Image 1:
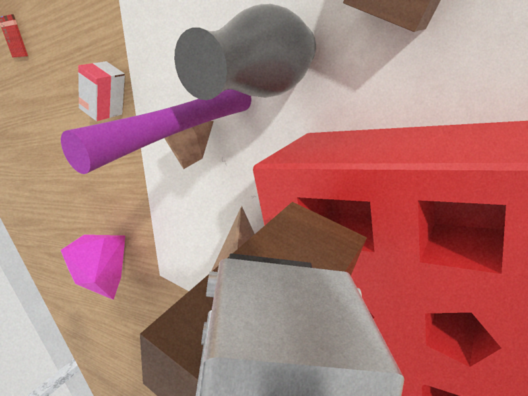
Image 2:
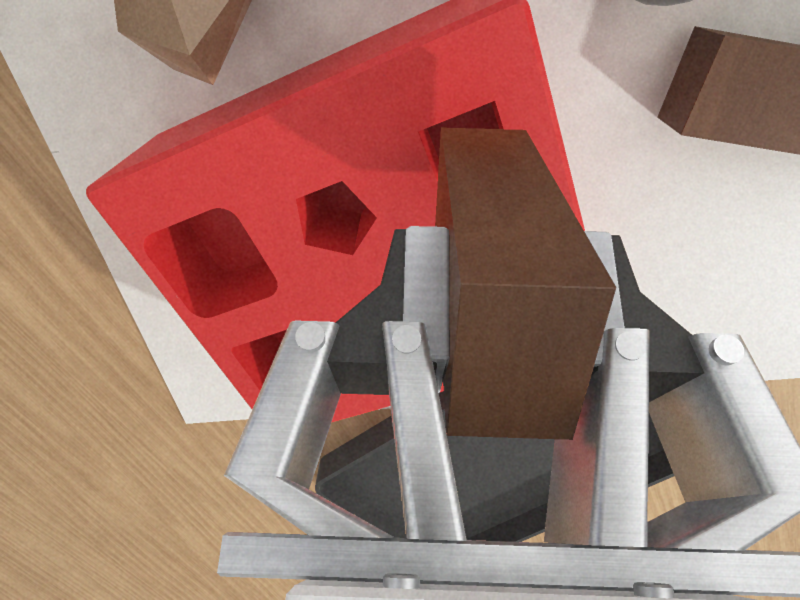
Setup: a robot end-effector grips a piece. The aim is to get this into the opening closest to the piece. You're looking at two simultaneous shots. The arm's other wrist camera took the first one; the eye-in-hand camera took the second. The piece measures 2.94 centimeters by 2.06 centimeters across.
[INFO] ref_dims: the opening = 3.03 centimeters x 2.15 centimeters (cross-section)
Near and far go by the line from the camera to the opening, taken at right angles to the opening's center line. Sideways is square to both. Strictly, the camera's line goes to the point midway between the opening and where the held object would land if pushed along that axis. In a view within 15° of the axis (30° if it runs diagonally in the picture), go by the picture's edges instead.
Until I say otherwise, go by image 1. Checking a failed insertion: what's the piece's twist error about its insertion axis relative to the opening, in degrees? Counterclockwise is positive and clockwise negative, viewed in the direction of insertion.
-23°
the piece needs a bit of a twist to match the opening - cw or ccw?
ccw
